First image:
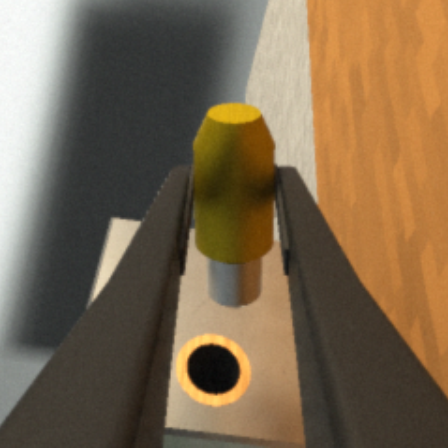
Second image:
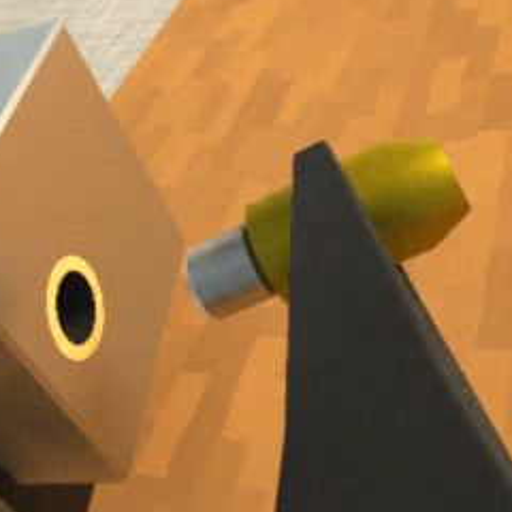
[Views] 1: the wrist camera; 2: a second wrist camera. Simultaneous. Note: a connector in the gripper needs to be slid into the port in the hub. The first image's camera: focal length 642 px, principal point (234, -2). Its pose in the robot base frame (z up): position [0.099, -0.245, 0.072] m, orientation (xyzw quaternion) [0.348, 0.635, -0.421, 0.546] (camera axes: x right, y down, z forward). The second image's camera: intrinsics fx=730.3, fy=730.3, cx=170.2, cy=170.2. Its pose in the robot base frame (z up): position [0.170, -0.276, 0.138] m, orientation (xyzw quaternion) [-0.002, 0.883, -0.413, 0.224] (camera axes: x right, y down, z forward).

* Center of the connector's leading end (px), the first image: (234, 295)
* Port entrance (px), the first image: (213, 368)
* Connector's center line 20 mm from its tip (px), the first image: (234, 215)
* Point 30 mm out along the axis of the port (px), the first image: (233, 276)
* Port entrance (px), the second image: (76, 307)
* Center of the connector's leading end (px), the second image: (196, 287)
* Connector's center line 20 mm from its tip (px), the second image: (305, 239)
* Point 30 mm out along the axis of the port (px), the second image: (238, 287)
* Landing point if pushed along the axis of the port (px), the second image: (83, 302)
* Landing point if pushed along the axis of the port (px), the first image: (219, 360)
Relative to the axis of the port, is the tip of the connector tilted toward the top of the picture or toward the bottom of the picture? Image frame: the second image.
Down
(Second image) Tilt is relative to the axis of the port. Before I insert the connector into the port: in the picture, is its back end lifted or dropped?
Lifted
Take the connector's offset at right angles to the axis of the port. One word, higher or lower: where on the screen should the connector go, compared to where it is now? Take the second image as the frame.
lower
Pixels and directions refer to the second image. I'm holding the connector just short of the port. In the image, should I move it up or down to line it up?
down
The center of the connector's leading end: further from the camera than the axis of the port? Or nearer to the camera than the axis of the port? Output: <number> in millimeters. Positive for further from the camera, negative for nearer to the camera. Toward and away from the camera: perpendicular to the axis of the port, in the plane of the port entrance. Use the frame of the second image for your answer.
+2.5
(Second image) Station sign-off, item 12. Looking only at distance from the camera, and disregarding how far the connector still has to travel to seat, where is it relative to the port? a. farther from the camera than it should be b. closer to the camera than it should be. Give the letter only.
a
